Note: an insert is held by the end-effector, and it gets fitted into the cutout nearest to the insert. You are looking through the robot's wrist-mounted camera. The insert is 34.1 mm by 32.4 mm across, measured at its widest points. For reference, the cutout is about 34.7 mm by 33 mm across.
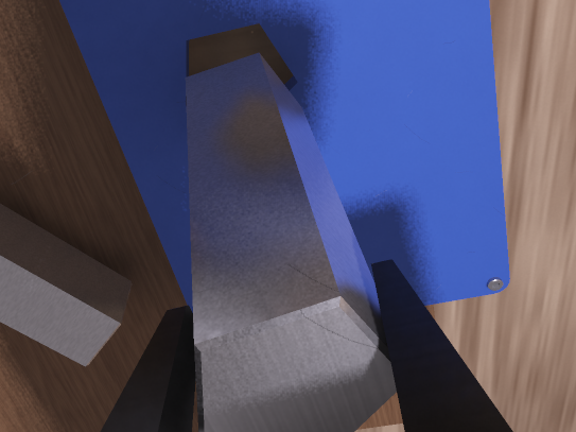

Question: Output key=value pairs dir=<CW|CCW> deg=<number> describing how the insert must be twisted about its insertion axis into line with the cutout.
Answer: dir=CW deg=3
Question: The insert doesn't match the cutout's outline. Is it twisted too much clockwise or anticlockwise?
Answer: anticlockwise
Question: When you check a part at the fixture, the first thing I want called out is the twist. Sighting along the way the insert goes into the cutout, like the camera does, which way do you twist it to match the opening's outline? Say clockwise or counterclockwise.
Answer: clockwise
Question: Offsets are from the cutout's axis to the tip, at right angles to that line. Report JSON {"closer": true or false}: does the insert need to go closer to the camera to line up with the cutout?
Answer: {"closer": true}
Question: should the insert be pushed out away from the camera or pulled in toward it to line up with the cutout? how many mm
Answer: pulled in toward the camera, 4.2 mm
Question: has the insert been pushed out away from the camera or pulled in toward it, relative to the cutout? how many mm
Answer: pushed out away from the camera, 4.2 mm
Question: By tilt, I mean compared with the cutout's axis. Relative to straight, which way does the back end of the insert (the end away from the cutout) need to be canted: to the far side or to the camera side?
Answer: Far side
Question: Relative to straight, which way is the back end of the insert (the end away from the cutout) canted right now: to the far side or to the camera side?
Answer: Camera side
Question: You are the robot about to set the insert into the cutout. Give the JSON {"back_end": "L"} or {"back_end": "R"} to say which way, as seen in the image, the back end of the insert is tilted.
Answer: {"back_end": "R"}
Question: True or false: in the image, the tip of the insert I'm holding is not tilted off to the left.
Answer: False
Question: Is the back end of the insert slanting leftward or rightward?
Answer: It slants rightward.
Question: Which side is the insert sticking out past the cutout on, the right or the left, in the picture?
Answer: right
